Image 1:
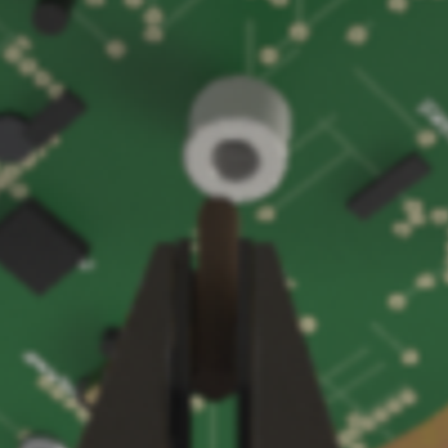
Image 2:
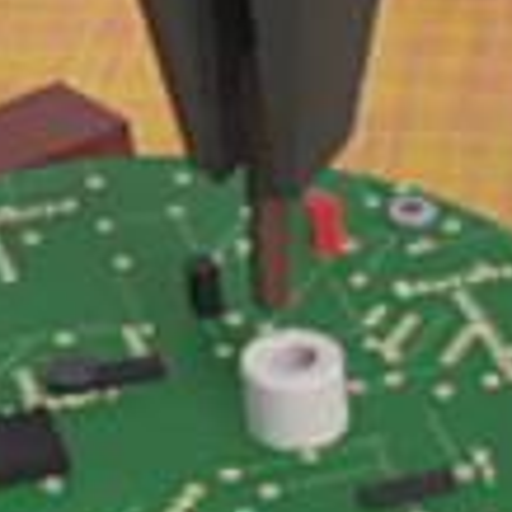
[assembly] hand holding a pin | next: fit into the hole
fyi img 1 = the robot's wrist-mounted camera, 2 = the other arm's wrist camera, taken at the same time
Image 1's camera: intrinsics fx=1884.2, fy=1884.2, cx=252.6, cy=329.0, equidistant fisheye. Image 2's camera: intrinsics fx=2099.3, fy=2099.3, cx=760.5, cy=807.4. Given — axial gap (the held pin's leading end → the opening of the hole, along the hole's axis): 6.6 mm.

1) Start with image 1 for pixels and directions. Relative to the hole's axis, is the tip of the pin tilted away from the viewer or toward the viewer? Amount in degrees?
Toward, 1 degree
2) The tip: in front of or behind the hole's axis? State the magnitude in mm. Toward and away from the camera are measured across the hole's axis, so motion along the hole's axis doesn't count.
Behind, 1.3 mm
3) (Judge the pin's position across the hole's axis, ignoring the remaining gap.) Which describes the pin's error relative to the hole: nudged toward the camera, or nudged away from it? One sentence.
It's nudged away from the camera.
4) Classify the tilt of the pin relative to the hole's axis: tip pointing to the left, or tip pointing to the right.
Left
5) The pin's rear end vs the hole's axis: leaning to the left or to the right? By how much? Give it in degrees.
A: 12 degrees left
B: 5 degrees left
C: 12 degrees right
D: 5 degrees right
D
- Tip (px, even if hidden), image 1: (218, 203)
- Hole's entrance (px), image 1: (233, 160)
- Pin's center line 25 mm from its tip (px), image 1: (215, 353)
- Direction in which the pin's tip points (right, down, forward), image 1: [0.00, -0.64, 0.77]
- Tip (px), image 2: (271, 309)
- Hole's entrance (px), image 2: (291, 356)
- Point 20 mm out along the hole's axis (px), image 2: (273, 196)
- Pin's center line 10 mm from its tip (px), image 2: (268, 231)
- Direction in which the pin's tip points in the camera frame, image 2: [-0.14, 0.64, 0.75]
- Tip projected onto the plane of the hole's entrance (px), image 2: (277, 359)
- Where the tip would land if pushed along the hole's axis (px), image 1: (224, 169)
